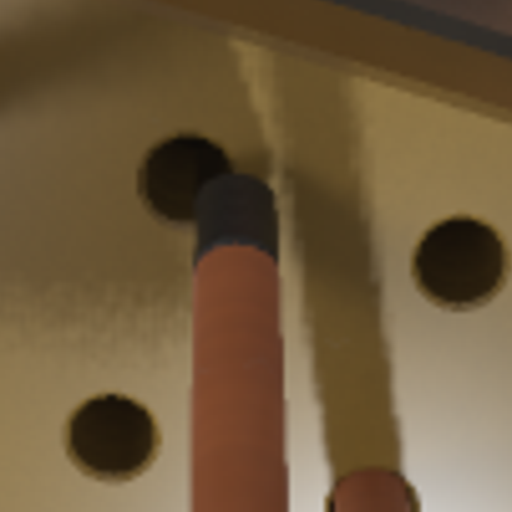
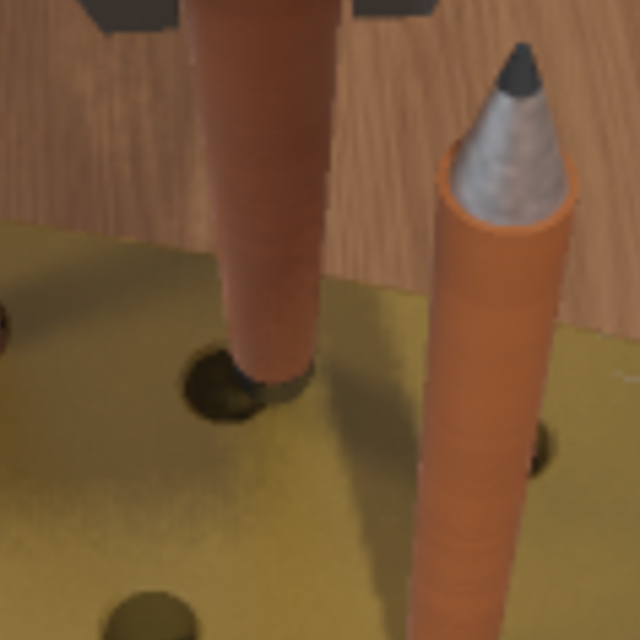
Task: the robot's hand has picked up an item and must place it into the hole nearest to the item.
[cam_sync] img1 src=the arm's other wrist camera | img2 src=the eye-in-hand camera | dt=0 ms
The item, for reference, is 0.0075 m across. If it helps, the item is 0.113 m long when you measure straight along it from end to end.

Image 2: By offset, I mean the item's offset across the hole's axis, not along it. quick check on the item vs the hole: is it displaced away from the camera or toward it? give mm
toward the camera, 1.0 mm

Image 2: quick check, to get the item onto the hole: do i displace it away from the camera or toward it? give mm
away from the camera, 1.0 mm

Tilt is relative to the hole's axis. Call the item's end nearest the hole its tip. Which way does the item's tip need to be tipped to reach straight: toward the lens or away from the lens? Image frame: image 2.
Toward the lens, by 21°.
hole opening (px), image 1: (188, 181)
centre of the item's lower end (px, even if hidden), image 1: (235, 200)
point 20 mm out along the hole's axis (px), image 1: (180, 246)
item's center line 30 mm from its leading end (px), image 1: (238, 431)
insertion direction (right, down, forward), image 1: [0.00, -0.36, 0.93]
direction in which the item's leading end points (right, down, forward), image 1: [-0.01, -0.66, 0.75]
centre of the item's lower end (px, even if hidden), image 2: (274, 368)
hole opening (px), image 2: (228, 382)
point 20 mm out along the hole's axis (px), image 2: (215, 261)
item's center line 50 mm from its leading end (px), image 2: (269, 220)
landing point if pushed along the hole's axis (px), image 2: (275, 386)
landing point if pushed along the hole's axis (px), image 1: (236, 190)

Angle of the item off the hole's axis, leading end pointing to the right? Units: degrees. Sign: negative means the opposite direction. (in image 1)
-2

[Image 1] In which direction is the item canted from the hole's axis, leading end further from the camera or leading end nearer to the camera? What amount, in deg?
nearer, 20°

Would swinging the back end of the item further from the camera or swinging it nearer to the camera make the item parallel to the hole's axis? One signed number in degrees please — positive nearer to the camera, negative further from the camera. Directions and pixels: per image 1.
20
